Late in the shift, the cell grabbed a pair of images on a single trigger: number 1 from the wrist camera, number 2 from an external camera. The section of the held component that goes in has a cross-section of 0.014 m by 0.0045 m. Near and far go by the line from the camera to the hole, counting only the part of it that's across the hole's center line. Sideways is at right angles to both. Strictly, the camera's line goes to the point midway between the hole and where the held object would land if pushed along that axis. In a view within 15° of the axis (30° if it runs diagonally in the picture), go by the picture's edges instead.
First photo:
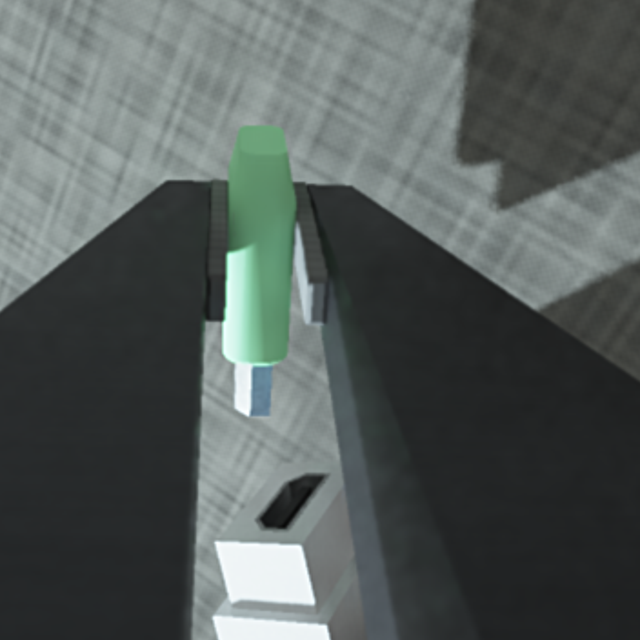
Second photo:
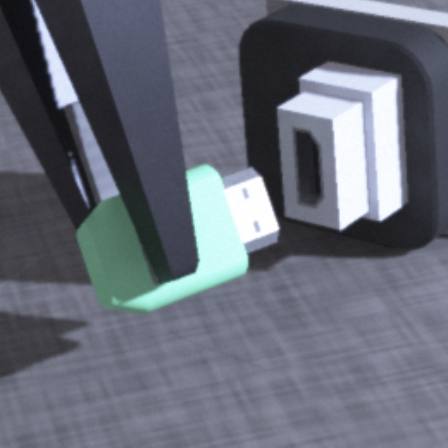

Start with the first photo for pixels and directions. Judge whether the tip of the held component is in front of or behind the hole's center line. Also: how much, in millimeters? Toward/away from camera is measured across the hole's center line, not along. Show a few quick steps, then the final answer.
The first photo: leading end at (251, 391), hole at (290, 500)
The second photo: leading end at (264, 204), hole at (308, 168)
Let g be the gap along the axis, d the offset away from the first photo's camera, and s the offset to the right in the first photo
s ≈ -1.7 mm
In the first photo it looks 15.2 mm out along the axis: 0.89 g + 0.45 d = 15.2
In the second photo it looks 1.1 mm across the axis (down is positive): 0.99 d - 0.1 s = 1.1
Solving: g = 16.6 mm, d = 0.9 mm
Answer: 0.9 mm behind
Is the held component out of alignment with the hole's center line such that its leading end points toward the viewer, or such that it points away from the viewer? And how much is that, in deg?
9 degrees away
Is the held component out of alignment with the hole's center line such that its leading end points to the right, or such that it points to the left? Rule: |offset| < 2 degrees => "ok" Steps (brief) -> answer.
Leading end at (251, 391)
30 mm back along its center line: (260, 182)
If it were straight, that would be at (200, 181)
The difference has a component of 57.5 px to the right
At about 7.74 px/mm, that's 57.5 / 7.74 = 7.4 mm
Its tail end leans asin(7.4 / 30) = 14° that way, so its leading end points to the left
Answer: left
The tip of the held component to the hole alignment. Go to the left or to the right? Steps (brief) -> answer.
Leading end at (251, 391), hole at (290, 500)
Gap along the axis ≈ 16.5 mm
Pushed straight in, it lands at (277, 500)
Its miss has a component of 12.2 px to the left
Scale that way ≈ 7.17 px/mm
Offset = 12.2 / 7.17 = 1.7 mm
Answer: right
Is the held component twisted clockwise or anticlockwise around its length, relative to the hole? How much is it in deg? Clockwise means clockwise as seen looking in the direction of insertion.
26 degrees anticlockwise
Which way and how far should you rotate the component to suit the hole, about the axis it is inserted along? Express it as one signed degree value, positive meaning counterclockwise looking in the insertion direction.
-26°
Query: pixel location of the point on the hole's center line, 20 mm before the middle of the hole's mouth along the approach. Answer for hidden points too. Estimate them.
(258, 367)
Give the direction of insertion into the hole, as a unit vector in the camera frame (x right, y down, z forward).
[0.23, 0.95, 0.20]
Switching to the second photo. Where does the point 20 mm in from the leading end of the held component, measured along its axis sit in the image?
(171, 239)
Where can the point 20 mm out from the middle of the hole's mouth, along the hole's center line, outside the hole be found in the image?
(243, 209)
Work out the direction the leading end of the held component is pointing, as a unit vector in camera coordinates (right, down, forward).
[0.80, -0.25, 0.54]
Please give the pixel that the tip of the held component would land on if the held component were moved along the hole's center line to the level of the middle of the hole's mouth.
(317, 170)
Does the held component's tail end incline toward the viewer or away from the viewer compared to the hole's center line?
away
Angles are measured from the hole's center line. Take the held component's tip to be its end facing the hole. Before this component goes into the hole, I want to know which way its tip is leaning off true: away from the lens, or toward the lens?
Toward the lens
